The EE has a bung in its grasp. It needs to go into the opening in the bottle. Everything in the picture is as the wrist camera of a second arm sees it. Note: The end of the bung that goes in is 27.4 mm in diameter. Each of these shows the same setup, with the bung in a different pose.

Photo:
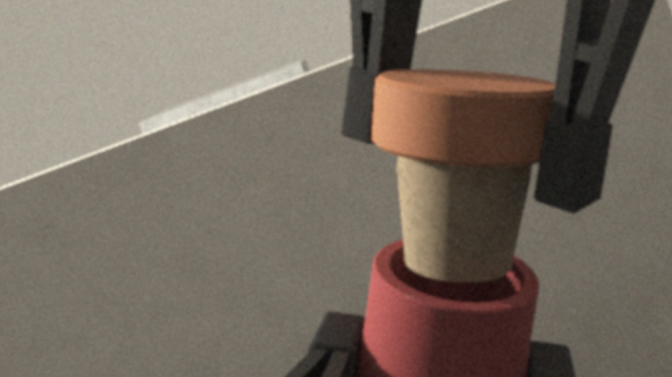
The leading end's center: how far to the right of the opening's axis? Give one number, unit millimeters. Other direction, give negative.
+0.1
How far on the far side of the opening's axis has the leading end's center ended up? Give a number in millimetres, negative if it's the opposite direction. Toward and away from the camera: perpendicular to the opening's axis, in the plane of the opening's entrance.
+0.2
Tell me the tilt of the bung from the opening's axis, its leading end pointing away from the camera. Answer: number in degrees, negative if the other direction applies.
-4.4
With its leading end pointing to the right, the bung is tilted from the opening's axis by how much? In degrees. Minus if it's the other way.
+4.8
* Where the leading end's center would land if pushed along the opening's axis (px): (457, 268)

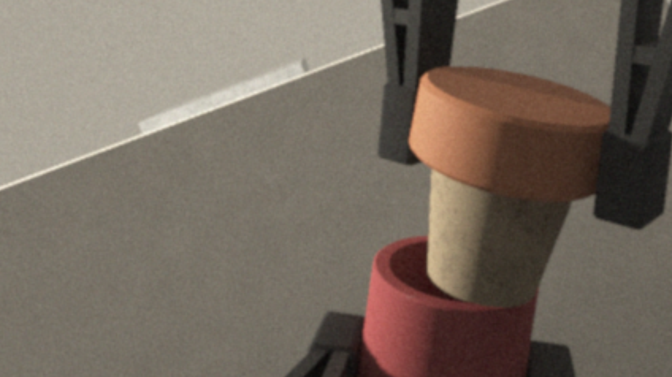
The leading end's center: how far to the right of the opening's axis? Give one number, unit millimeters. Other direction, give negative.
+5.2
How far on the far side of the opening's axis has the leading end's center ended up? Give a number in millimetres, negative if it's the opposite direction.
-6.5
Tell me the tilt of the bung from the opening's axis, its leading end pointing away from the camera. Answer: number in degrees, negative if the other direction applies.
+1.9
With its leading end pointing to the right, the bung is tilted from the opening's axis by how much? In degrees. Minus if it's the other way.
-3.1
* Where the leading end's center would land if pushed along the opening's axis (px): (480, 287)

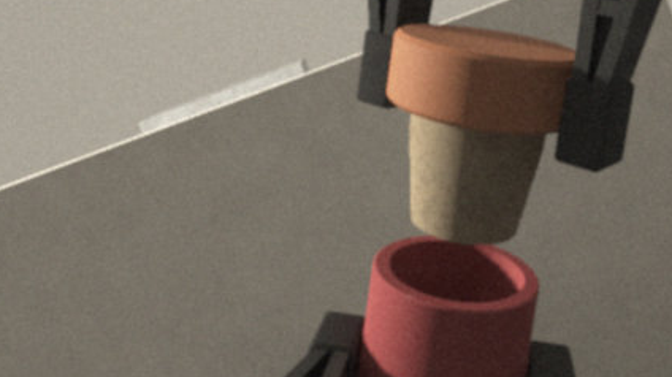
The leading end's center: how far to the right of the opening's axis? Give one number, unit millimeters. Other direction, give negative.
0.0
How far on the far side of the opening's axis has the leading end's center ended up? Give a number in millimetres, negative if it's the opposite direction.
0.0
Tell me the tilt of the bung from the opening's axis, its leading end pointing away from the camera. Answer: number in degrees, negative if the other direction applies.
0.0
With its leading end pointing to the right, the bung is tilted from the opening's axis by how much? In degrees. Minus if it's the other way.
0.0
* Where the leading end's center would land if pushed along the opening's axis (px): (456, 269)

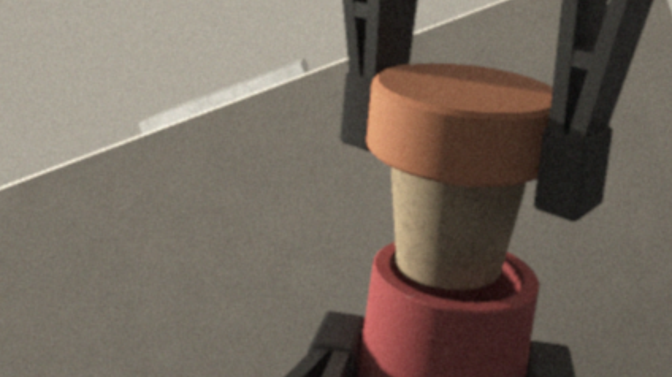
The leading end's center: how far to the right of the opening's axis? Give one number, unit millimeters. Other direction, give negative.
-1.7
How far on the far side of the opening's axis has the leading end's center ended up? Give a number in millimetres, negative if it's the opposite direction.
+0.9
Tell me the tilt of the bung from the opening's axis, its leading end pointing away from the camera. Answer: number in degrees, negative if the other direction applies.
+3.1
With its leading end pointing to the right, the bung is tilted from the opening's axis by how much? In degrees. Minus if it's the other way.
+1.9
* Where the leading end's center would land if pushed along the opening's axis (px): (448, 266)

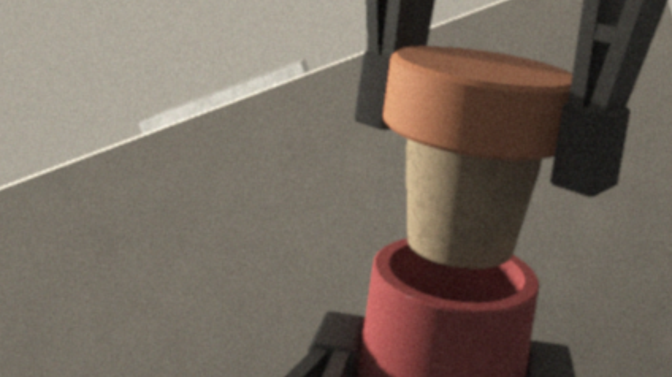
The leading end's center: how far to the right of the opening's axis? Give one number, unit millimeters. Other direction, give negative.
0.0
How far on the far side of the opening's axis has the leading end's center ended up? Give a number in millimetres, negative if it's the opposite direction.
+0.3
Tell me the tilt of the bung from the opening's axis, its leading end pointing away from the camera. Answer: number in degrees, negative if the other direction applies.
0.0
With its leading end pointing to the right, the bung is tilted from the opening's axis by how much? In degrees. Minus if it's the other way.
+0.1
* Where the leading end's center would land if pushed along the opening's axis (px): (456, 268)

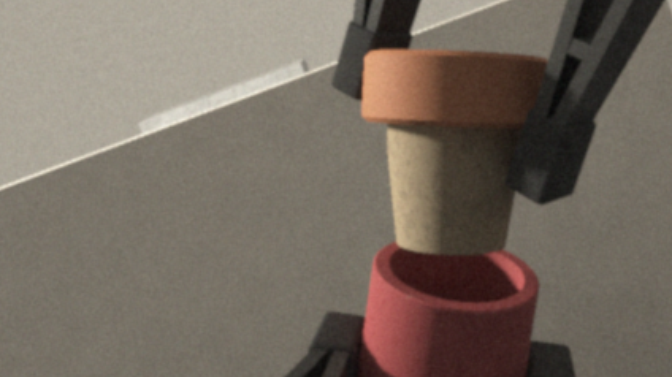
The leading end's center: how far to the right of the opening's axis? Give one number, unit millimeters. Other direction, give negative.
-1.9
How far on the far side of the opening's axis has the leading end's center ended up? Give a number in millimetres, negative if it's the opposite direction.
-2.9
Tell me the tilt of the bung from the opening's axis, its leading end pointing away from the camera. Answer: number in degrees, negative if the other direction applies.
-12.2
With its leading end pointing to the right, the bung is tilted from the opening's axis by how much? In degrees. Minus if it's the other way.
+6.4
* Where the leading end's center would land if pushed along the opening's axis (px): (446, 273)

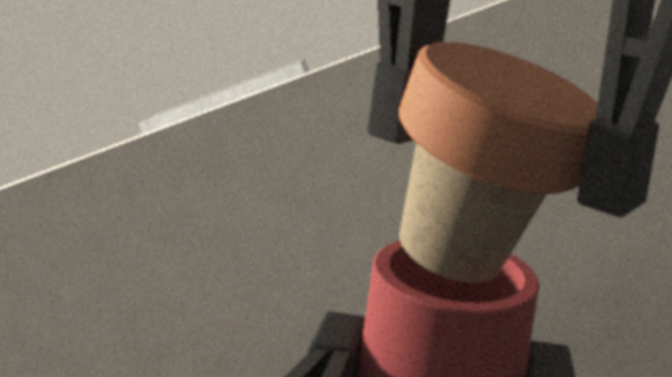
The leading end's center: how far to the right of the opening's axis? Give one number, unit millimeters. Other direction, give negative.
-1.9
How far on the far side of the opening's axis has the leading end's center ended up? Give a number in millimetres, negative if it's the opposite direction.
-1.8
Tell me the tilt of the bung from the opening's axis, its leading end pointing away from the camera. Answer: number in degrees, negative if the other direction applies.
+6.3
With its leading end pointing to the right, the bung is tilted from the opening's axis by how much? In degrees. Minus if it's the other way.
-11.5
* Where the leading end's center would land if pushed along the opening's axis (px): (447, 271)

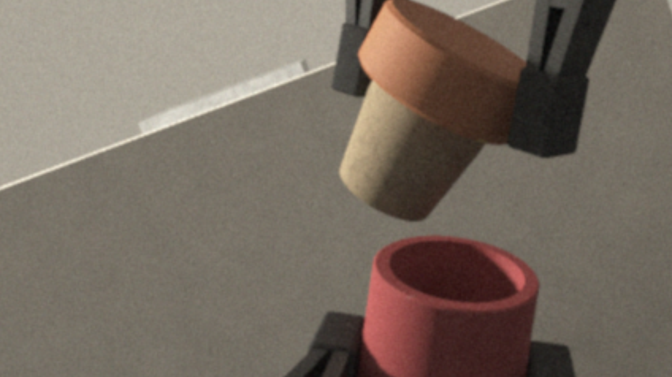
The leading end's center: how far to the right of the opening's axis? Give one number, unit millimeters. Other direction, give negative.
-17.4
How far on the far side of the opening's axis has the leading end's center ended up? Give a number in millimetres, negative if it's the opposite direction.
+10.5
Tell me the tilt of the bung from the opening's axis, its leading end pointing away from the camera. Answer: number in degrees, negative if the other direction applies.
+3.6
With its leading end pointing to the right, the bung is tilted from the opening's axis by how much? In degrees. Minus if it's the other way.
-20.6
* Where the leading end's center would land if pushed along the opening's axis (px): (378, 237)
